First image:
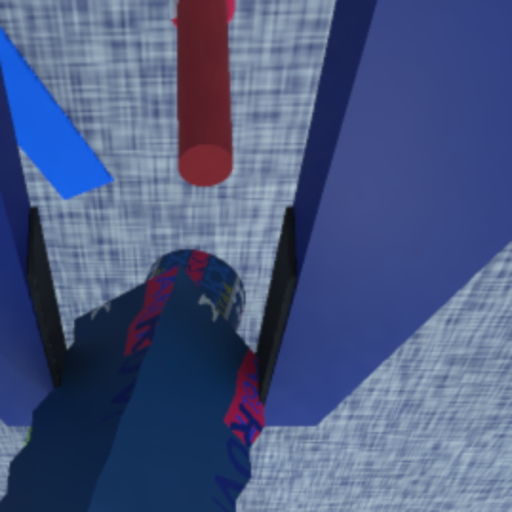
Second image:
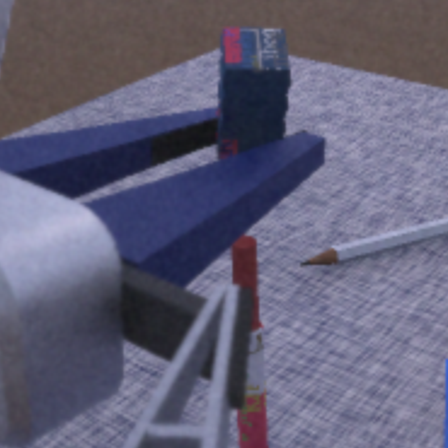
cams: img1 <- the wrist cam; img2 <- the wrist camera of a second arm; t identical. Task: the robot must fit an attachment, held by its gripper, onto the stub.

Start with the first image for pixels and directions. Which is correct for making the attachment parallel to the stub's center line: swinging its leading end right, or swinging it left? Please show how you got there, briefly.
Leading end at [196, 290]
30 mm back along its center line: [134, 466]
If it were straight, that would be at [200, 500]
The difference has a component of 63.1 px left
At about 8.72 px/mm, that's 63.1 / 8.72 = 7.2 mm
Its tail end leans asin(7.2 / 30) = 14° that way, so its leading end points right
Answer: Left
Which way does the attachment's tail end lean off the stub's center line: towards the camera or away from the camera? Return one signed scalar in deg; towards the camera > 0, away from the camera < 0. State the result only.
+12
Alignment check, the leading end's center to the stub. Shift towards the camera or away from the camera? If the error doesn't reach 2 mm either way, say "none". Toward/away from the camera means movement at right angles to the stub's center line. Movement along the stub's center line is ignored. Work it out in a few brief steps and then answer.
The first image: leading end at [196, 290], stub at [205, 166]
The second image: leading end at [245, 179], stub at [243, 241]
Let g be the gap along the axis, d the offset away from the first image's camera, and s the offset to the right in the first image
s ≈ -1.6 mm
In the first image it looks 14.8 mm out along the axis: 0.71 g + 0.71 d + 0.01 s = 14.8
In the second image it looks 1.2 mm across the axis (right is positive): 0.59 d - 0.8 s = 1.2
Solving: g = 21.0 mm, d = -0.1 mm
Answer: none
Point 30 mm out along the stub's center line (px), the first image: [209, 349]
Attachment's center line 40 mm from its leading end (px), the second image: [254, 67]
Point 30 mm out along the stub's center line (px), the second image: [240, 149]
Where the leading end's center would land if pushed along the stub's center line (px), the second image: [247, 243]
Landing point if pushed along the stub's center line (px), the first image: [194, 166]
